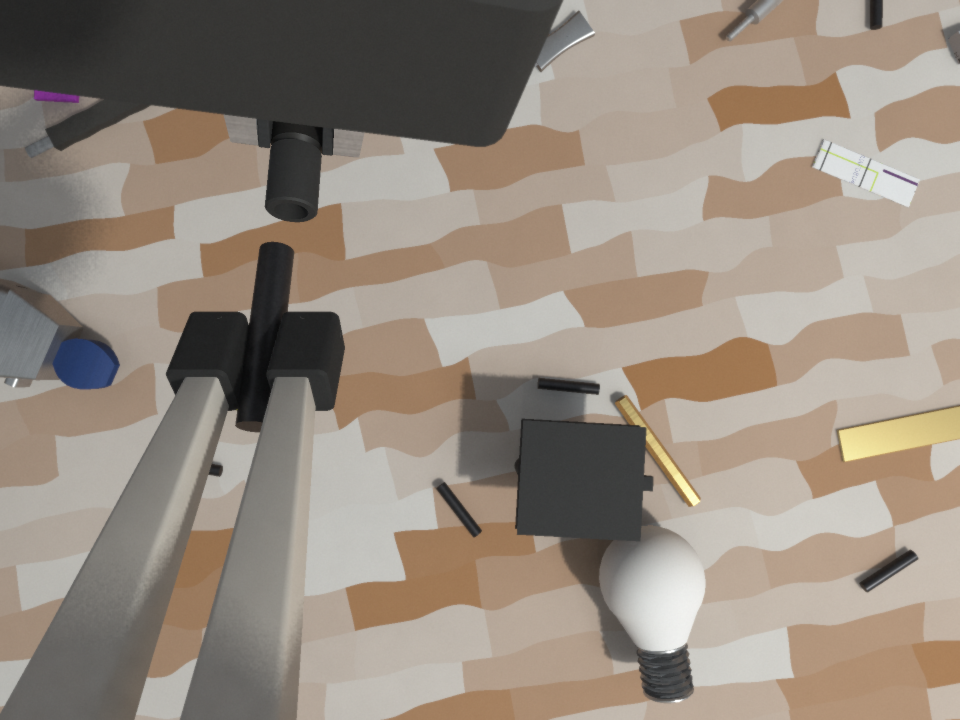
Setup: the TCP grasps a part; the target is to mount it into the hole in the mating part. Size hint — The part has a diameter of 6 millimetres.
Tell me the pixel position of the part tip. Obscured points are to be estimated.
(277, 250)
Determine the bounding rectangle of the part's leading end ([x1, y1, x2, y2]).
[259, 241, 294, 259]
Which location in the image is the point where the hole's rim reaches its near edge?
(292, 203)
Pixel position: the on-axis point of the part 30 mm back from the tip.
(256, 411)
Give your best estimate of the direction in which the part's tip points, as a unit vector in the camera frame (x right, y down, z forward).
[0.00, -0.92, 0.38]
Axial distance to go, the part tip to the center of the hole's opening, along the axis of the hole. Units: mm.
11.4 mm
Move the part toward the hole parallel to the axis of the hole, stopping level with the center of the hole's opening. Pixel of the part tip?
(282, 193)
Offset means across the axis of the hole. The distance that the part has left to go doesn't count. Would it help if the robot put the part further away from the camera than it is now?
Yes
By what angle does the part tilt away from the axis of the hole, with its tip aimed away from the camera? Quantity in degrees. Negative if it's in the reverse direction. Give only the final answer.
6.1
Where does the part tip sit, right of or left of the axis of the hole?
Left
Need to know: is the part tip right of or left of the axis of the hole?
Left
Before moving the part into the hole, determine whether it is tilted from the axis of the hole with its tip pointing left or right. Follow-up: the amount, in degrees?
Right, 1.6°
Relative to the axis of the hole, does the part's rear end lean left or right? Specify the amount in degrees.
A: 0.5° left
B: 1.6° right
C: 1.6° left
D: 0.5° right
C
